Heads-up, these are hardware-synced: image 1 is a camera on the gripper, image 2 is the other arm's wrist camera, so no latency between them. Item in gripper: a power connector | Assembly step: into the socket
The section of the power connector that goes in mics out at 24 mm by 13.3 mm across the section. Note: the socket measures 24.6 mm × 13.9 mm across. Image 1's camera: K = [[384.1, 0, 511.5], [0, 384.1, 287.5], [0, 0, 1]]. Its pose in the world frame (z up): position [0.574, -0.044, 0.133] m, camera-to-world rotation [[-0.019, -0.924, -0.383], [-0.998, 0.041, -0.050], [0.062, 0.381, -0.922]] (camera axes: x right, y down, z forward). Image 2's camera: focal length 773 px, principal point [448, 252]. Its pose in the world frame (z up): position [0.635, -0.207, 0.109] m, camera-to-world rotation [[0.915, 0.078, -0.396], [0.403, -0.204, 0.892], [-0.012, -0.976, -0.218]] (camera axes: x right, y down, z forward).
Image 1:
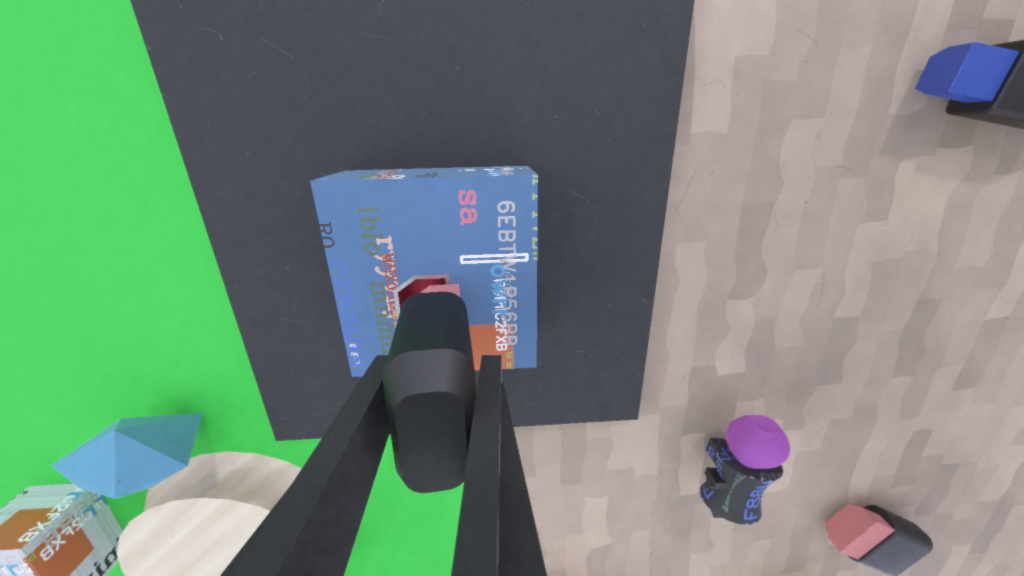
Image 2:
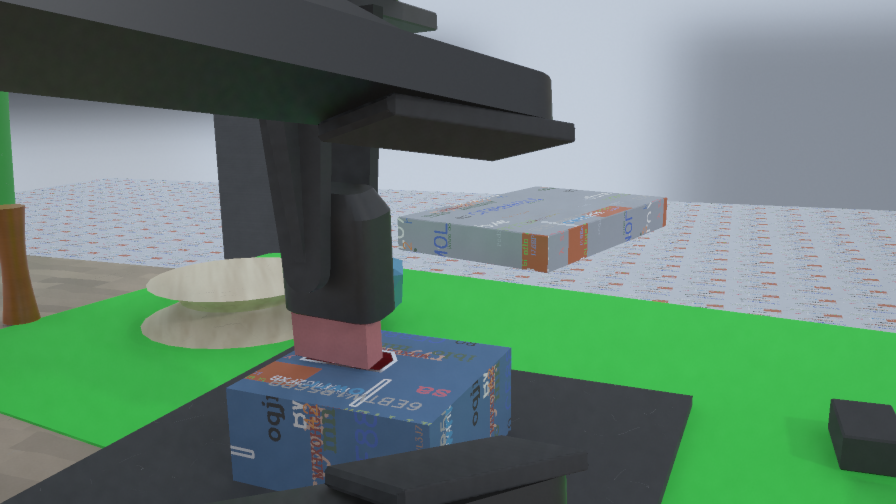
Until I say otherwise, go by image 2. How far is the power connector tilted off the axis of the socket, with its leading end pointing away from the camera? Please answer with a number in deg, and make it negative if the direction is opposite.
5.9
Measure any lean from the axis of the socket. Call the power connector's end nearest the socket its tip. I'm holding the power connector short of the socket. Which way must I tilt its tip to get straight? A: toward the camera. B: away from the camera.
A
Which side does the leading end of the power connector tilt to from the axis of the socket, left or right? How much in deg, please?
Right, 1.4°
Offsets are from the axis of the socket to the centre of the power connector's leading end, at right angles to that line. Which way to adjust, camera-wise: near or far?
Far.
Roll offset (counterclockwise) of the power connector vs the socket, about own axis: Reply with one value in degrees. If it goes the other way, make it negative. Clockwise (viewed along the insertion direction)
-1.0
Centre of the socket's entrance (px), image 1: [425, 317]
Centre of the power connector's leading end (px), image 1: [438, 323]
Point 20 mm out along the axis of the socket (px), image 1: [413, 354]
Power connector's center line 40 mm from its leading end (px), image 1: [434, 412]
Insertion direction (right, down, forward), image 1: [-0.06, -0.38, 0.92]
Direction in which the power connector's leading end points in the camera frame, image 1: [-0.16, -0.34, 0.93]
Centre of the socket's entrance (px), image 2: [353, 356]
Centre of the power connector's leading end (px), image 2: [343, 353]
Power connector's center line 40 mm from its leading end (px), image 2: [334, 218]
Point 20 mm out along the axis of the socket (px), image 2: [351, 290]
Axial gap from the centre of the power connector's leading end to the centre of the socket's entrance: 2 mm
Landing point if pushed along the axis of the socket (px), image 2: [343, 360]
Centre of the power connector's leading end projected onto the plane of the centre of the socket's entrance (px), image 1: [438, 320]
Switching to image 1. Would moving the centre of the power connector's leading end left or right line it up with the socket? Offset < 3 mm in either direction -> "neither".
Left
